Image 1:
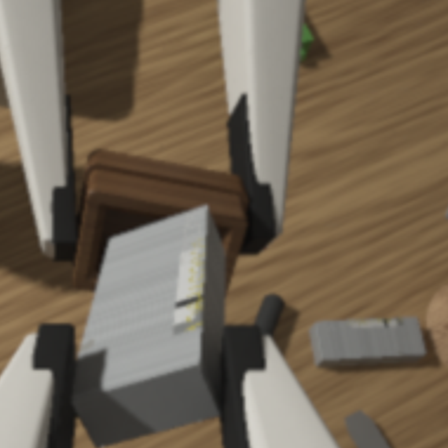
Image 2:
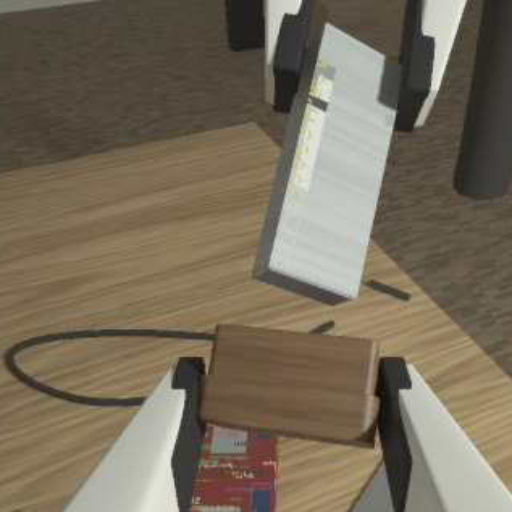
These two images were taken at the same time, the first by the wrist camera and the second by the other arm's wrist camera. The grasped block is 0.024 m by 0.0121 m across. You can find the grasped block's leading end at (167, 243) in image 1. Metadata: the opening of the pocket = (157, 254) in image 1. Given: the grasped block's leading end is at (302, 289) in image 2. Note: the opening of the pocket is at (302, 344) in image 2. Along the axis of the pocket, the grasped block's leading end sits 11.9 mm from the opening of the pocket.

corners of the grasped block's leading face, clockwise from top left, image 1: (113, 239), (205, 207), (221, 248), (131, 278)
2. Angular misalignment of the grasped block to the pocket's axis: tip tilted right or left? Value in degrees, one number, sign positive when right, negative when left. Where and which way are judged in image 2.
-4
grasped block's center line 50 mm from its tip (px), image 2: (344, 106)
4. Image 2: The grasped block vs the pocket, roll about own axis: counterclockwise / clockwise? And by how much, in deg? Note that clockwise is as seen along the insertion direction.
counterclockwise, 33 degrees
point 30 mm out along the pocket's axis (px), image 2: (318, 236)
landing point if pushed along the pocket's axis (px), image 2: (296, 335)
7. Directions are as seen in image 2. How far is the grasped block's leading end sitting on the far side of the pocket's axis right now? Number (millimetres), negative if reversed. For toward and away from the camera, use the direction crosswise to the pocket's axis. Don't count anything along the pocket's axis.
-9.1
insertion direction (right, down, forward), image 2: [-0.14, 0.98, -0.14]
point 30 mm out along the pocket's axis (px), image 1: (158, 316)
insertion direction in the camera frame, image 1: [0.02, -0.58, 0.82]
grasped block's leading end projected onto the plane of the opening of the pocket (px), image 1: (166, 222)
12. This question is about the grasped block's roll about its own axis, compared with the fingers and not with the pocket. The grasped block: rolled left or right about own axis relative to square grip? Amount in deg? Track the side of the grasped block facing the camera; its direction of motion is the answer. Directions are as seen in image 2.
right, 22 degrees
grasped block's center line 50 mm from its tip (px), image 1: (151, 361)
